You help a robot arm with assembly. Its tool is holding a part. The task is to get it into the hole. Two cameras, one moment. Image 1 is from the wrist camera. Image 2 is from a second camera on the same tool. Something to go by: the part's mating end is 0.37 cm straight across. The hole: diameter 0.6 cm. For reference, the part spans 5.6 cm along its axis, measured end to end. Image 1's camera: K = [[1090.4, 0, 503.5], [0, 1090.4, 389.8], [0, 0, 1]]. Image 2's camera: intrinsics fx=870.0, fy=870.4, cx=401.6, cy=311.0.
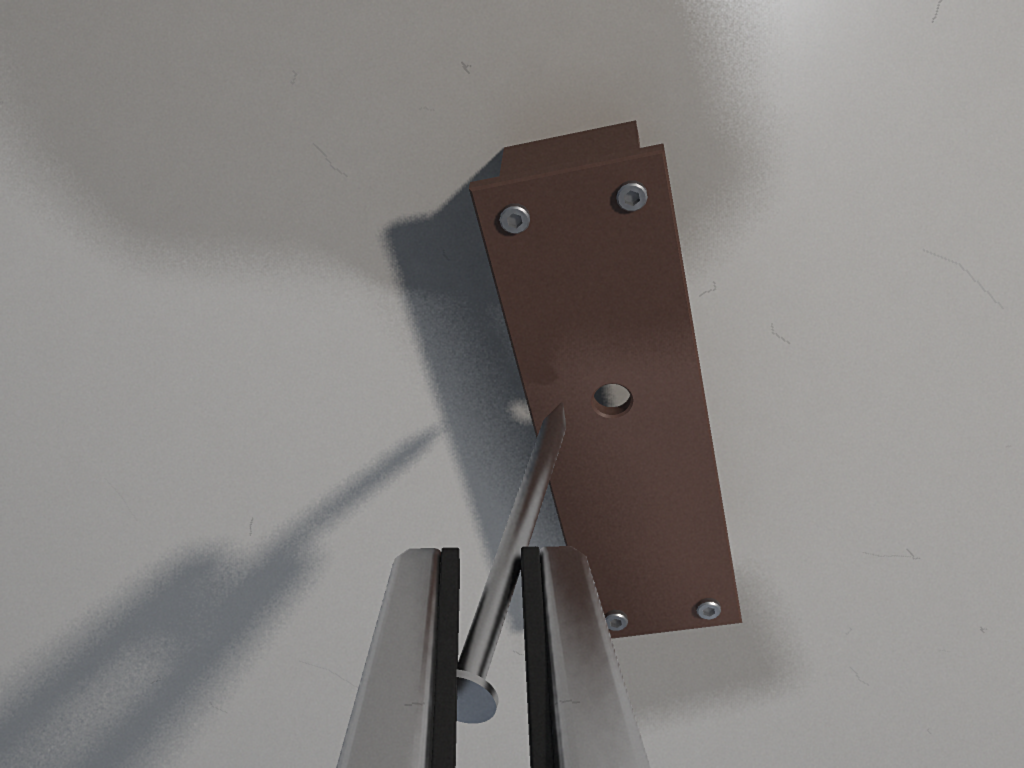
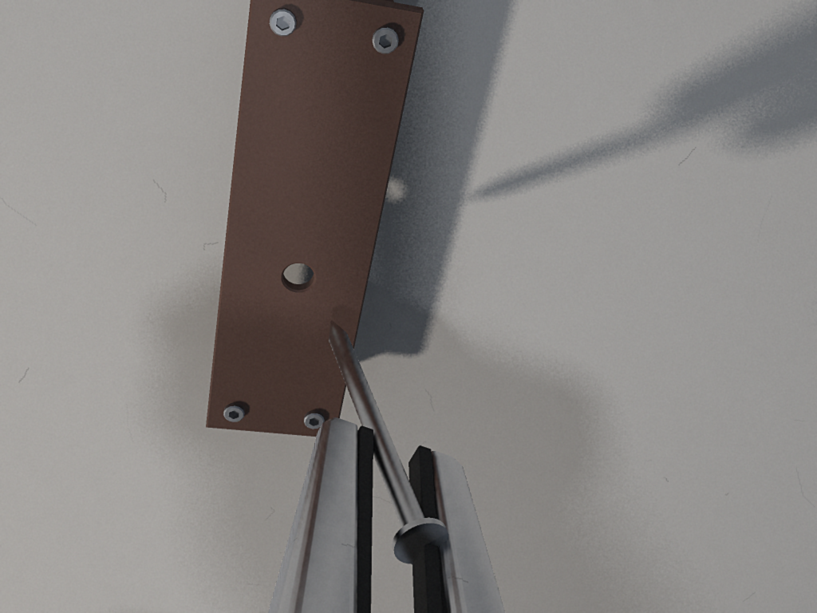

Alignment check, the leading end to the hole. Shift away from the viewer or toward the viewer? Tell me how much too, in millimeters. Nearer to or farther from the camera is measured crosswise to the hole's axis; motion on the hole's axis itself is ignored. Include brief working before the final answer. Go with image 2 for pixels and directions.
Image 2: leading end at [331, 321], hole at [298, 277]
Image 1: leading end at [561, 403], hole at [612, 400]
Let g be the gap along the axis, d the offset away from image 2's camera, and s the offset to the right in image 2
s ≈ 6.0 mm
In image 2 it looks 8.3 mm out along the axis: 0.51 g + 0.86 d - 0.03 s = 8.3
In image 1 it looks 0.2 mm out along the axis: 0.56 g - 0.79 d + 0.26 s = 0.2
Solving: g = 6.3 mm, d = 6.2 mm
Answer: 6.2 mm toward
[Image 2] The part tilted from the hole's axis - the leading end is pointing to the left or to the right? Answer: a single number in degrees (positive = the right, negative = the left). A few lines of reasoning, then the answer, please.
Leading end at [331, 321]
50 mm back along its center line: [408, 512]
If it were straight, that would be at [343, 515]
The difference has a component of 66.1 px to the right
At about 6.97 px/mm, that's 66.1 / 6.97 = 9.5 mm
Its back end leans asin(9.5 / 50) = 11° that way, so its leading end points to the left
Answer: -11
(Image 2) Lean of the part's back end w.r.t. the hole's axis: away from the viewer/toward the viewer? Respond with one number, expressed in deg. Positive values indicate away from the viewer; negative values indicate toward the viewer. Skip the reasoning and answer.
+1
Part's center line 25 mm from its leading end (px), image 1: [524, 514]
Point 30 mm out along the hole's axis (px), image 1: [616, 525]
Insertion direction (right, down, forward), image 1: [0.06, -0.55, 0.83]
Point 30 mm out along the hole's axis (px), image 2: [299, 371]
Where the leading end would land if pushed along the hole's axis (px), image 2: [330, 304]
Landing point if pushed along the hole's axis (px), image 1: [562, 381]
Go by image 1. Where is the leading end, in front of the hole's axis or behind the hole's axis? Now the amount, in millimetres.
3.7 mm in front
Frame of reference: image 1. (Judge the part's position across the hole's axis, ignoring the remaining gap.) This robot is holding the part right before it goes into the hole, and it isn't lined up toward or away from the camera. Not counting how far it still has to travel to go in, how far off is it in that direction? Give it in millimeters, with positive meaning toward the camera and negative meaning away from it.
+3.7 mm
